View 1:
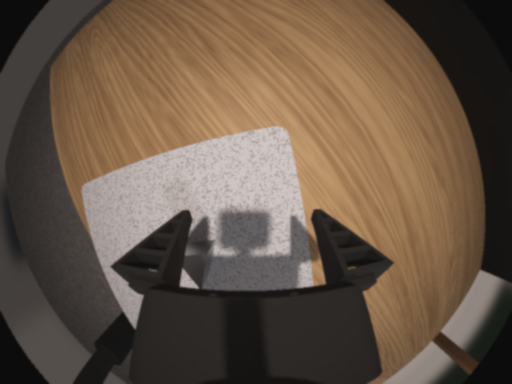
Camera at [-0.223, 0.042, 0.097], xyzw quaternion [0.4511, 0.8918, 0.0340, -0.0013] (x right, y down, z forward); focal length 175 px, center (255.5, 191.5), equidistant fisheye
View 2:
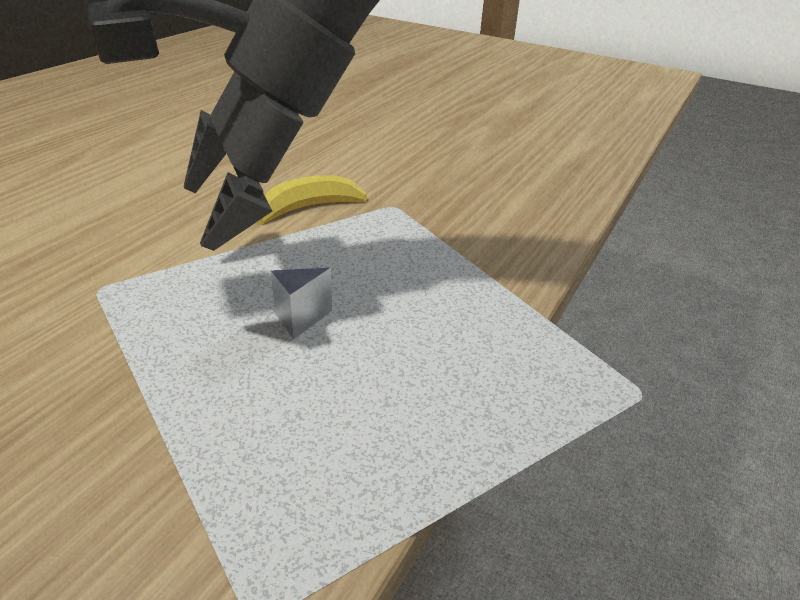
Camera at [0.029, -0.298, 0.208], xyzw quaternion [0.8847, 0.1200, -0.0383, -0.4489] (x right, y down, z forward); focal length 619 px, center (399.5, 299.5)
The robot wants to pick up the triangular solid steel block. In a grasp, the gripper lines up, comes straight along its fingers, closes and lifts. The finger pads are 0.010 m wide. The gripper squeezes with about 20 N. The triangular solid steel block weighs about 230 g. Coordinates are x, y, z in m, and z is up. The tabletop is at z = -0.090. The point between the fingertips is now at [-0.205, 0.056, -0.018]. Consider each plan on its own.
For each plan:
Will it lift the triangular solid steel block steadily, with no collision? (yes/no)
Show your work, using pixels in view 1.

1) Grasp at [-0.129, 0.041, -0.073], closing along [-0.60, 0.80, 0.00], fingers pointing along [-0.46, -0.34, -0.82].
Open fingertips: [164, 250] and [237, 254]
Their height above the table: 0.017 m
Way in: clear.
The fingers overlap it by 0.032 m from their tips.
Width at the pads: 0.031 m
Once gripped, the pads press on it about 25° from head-on.
Weight: about 230 g
Center of mass: [199, 259]
The pads can hold that.
Answer: yes

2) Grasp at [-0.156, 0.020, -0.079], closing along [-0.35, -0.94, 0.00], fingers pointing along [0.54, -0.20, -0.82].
Open fingertips: [175, 187] and [219, 252]
Their height above the table: 0.011 m
Way in: clear.
The fingers overlap it by 0.009 m from their tips.
They only catch its edge, so the first finger pushes it aside.
Answer: no

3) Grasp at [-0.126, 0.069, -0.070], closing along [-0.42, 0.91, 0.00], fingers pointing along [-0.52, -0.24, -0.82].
Open fingertips: [180, 260] and [256, 277]
Their height above the table: 0.020 m
Way in: clear.
The fingers overlap it by 0.027 m from their tips.
Width at the pads: 0.013 m
Once gripped, the pads press on it about 25° from head-on.
Weight: about 230 g
Center of mass: [199, 259]
The pads can hold that.
Answer: yes
